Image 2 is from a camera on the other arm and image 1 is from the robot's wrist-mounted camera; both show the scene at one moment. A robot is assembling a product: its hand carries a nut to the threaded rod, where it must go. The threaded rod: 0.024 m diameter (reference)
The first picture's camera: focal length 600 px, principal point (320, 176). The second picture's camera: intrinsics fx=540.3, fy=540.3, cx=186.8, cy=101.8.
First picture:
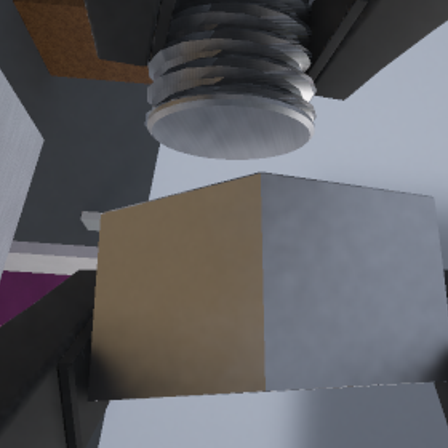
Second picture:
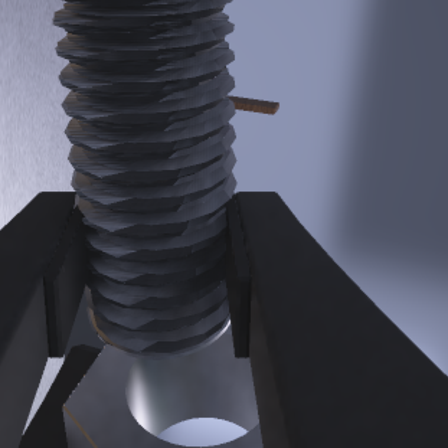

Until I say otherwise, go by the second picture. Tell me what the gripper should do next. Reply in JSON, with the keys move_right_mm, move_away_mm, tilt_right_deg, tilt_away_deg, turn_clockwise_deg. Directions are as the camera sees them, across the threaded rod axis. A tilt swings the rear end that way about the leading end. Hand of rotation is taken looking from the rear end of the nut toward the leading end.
{"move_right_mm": -5.3, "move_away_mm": 2.7, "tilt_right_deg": 0, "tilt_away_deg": 4, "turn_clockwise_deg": 0}
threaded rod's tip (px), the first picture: (232, 136)
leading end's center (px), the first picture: (274, 228)
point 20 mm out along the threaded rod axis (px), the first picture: (229, 280)
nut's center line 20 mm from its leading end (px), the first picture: (279, 387)
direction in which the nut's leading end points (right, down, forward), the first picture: [-0.05, -0.94, 0.34]
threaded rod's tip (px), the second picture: (163, 306)
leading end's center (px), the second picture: (199, 380)
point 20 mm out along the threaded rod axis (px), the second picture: (169, 399)
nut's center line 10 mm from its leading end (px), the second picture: (202, 429)
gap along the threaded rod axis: 13.2 mm
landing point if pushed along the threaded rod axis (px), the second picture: (197, 316)
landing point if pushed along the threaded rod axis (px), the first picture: (274, 134)
